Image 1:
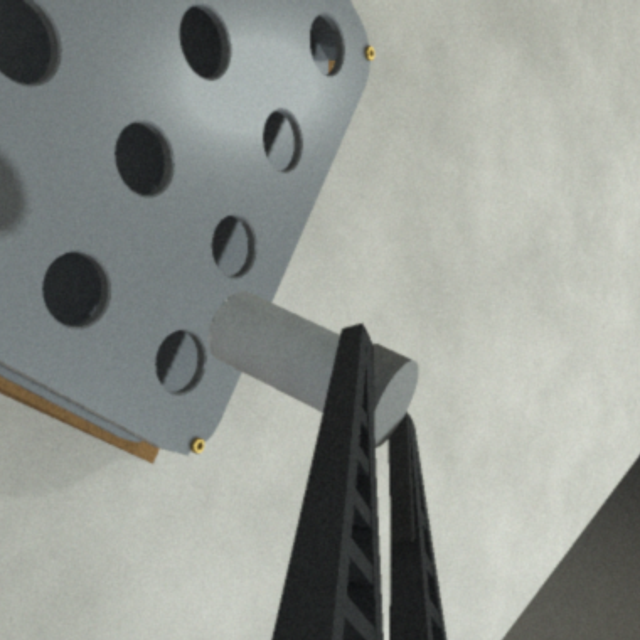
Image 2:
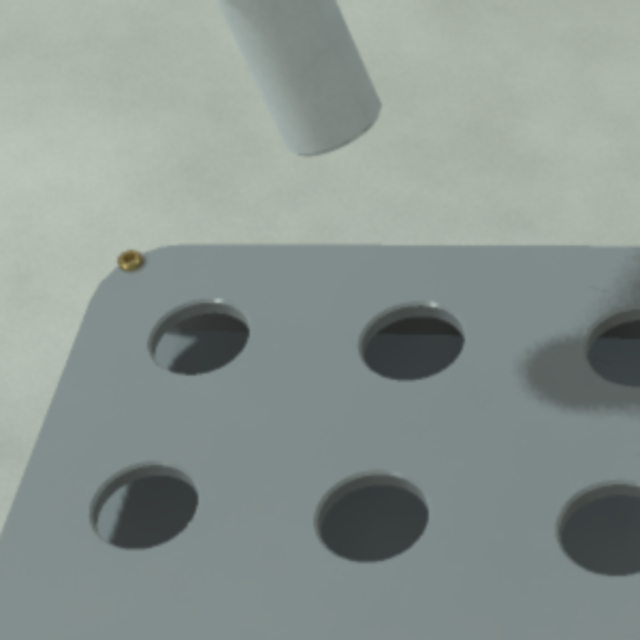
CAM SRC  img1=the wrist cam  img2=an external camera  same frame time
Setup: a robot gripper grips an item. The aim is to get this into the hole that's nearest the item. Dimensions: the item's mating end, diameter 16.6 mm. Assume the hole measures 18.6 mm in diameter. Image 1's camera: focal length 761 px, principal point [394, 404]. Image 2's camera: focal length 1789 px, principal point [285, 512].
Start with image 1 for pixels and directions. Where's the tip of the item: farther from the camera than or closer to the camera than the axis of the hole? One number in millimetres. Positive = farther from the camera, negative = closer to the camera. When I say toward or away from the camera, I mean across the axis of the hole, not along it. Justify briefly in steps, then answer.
Image 1: tip at [230, 324], hole at [78, 289]
Image 2: tip at [335, 130], hole at [412, 340]
Let g be the gap along the axis, d the offset away from image 1's camera, and s the offset downward in image 1
s ≈ 3.5 mm
In image 1 it looks 31.7 mm out along the axis: 0.59 g + 0.81 d - 0.01 s = 31.7
In image 2 it looks 35.1 mm out along the axis: 0.71 g - 0.09 d + 0.7 s = 35.1
Solving: g = 46.6 mm, d = 5.2 mm
Final answer: 5.2
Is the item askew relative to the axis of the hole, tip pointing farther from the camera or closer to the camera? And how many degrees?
11° closer
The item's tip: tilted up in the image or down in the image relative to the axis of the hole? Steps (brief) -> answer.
Tip at [230, 324]
30 mm back along its center line: [342, 379]
If it were straight, that would be at [339, 338]
The difference has a component of 40.7 px down in the image
At about 4.83 px/mm, that's 40.7 / 4.83 = 8.4 mm
Its tail end leans asin(8.4 / 30) = 16° that way, so its tip points up in the image
Final answer: Up
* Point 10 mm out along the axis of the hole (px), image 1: [104, 293]
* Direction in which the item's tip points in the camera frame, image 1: [-0.86, -0.42, 0.30]
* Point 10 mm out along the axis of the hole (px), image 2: [404, 300]
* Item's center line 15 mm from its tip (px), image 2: [297, 47]
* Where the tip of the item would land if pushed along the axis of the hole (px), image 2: [378, 335]
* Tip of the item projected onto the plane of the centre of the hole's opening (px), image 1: [95, 306]
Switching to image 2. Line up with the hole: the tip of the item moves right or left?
Right
